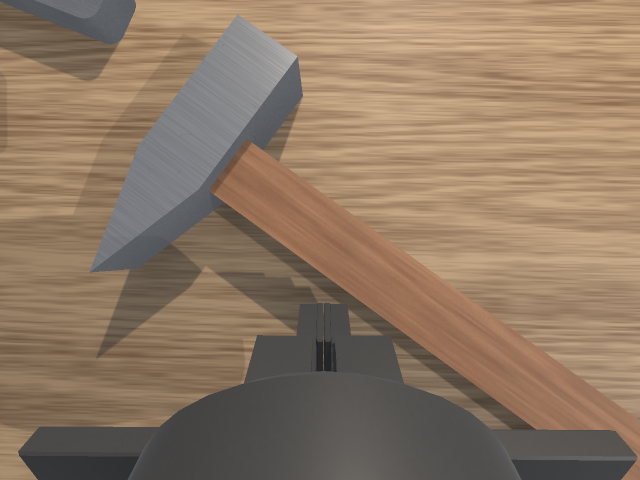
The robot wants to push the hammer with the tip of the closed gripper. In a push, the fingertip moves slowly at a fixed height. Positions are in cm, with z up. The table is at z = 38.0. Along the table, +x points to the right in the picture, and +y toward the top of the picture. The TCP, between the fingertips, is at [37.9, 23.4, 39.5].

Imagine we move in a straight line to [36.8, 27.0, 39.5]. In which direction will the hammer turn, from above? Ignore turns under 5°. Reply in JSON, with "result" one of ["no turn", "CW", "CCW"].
{"result": "CCW"}

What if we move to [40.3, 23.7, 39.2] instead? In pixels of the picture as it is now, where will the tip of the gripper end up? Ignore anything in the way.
[389, 311]
